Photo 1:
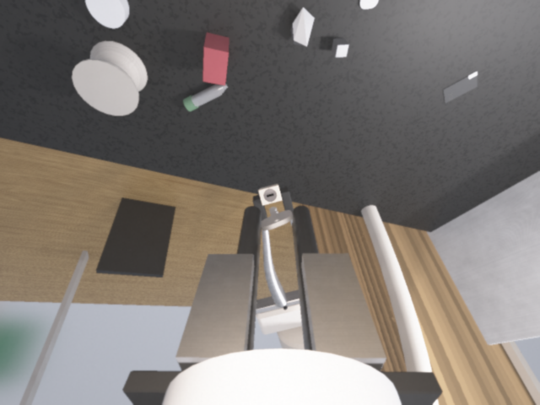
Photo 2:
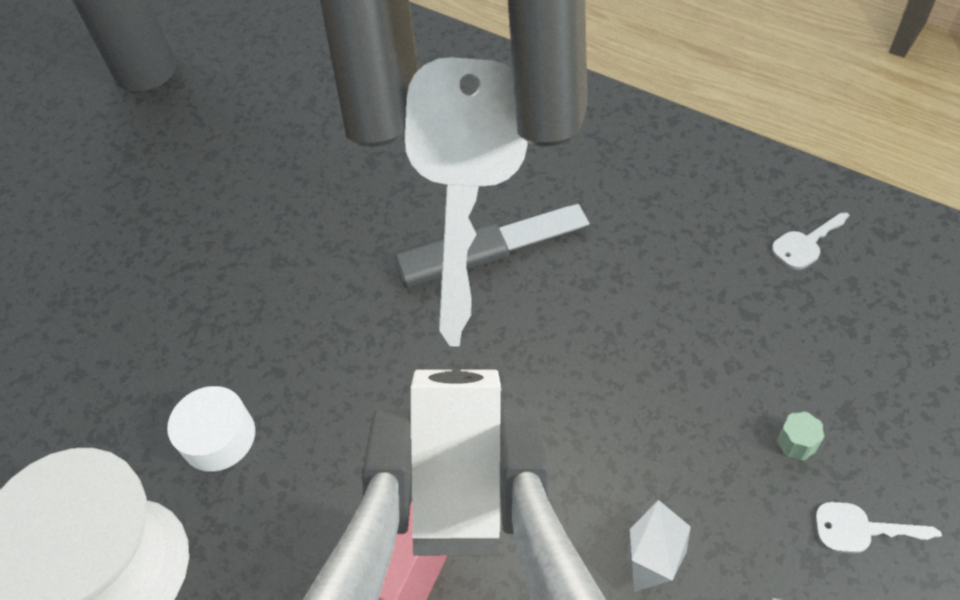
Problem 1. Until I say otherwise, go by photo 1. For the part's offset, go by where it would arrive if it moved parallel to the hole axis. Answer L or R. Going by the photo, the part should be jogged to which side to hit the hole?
L
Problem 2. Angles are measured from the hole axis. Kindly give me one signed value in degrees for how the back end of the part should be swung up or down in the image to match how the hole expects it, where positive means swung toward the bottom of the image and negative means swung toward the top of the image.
-3.0°
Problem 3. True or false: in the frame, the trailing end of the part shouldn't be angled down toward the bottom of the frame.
True
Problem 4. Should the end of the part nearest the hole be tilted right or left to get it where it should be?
right
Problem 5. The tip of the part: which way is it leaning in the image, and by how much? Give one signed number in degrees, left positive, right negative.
4.2°
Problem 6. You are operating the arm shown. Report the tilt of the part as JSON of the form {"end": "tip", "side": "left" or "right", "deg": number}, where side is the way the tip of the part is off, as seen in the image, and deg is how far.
{"end": "tip", "side": "left", "deg": 4.2}
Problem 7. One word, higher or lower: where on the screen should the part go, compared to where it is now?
higher
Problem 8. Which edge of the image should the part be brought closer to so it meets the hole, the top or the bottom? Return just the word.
top
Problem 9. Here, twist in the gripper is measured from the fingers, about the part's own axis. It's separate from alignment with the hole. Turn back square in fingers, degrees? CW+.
+21.5°
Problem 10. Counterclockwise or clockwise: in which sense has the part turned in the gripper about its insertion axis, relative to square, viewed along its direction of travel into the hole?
Counterclockwise
